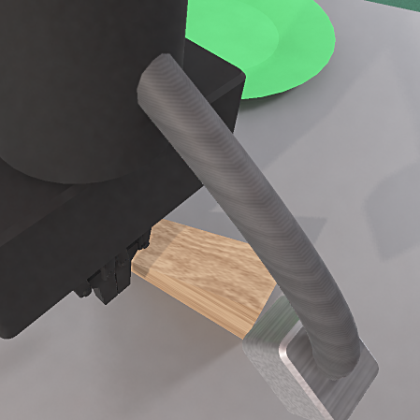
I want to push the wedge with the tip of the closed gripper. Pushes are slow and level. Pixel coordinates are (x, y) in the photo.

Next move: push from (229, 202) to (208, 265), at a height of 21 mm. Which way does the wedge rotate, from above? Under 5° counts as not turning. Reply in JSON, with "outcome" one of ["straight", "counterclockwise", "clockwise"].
{"outcome": "straight"}
